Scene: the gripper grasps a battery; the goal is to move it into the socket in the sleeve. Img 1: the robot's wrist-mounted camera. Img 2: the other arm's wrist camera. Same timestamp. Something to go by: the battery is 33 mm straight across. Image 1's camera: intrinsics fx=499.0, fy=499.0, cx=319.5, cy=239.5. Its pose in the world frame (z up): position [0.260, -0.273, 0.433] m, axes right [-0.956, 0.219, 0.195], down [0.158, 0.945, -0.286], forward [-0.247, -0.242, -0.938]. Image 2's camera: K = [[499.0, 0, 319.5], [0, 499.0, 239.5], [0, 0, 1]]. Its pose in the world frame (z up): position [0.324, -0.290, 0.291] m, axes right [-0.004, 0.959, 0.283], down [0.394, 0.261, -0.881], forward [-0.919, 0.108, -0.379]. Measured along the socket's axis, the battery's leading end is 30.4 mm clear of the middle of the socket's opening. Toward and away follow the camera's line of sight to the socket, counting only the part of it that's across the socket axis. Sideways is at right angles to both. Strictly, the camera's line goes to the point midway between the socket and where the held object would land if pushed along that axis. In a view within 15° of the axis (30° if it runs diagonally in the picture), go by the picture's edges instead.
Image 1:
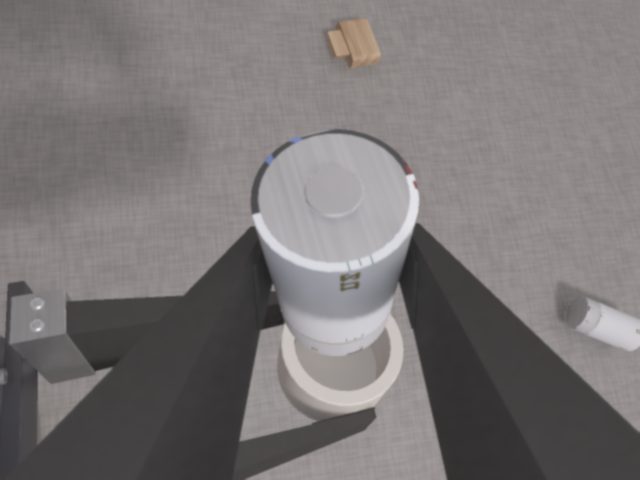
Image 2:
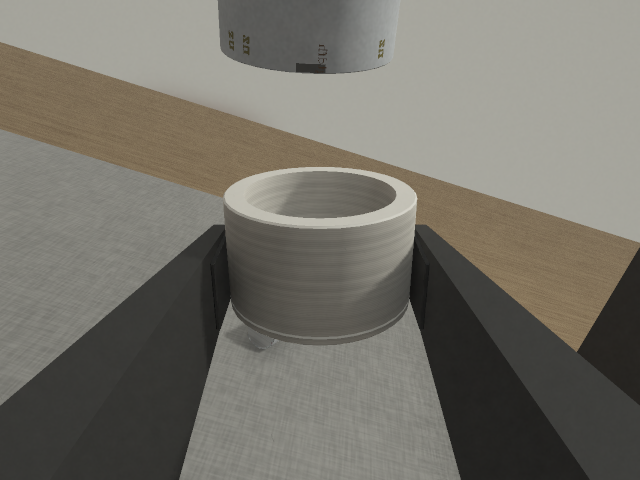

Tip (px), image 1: (335, 302)
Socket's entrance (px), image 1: (342, 342)
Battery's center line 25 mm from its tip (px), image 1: (335, 268)
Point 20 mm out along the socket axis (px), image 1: (353, 319)
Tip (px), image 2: (307, 51)
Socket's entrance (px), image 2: (319, 191)
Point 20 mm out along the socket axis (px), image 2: (319, 101)
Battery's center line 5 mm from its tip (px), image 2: (308, 23)
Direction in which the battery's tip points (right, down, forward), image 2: [-0.05, 0.83, 0.55]
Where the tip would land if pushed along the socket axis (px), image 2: (308, 200)
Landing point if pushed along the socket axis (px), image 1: (322, 339)
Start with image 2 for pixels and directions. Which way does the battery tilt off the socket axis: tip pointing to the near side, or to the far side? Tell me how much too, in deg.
10.3 deg to the far side
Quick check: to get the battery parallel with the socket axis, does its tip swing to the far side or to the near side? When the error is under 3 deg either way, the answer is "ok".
Near side
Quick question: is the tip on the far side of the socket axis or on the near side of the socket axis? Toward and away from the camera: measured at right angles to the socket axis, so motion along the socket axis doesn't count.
Near side
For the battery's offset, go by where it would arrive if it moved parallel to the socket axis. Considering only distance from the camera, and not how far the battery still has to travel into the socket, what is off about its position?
It is too close to the camera
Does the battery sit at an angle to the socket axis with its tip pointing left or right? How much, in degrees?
2.9 deg left
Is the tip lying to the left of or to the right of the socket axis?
Left
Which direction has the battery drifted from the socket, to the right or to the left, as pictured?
It has drifted to the left.
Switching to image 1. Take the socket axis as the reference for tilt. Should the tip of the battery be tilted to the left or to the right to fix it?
The tip should be tilted to the left.
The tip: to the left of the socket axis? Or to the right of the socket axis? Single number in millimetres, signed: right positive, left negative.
-6.9
